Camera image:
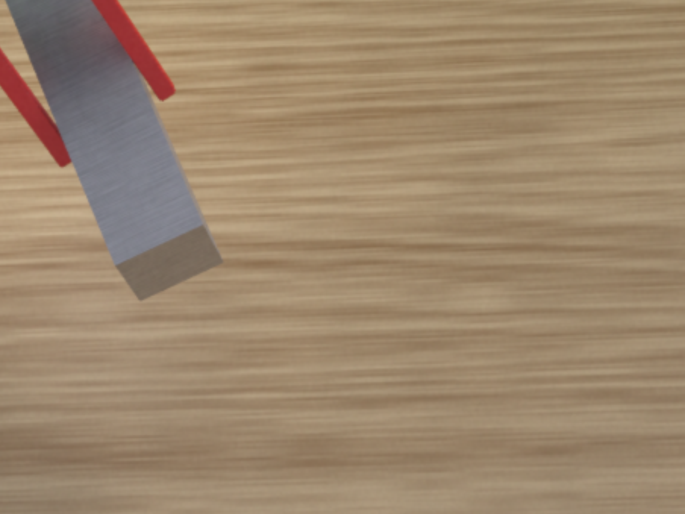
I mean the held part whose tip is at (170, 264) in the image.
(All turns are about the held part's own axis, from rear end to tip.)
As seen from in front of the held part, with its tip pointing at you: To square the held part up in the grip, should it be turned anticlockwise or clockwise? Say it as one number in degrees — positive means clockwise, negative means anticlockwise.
-7

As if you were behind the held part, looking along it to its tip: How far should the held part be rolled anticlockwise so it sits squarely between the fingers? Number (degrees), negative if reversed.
-7

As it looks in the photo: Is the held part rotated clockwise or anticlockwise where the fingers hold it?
clockwise
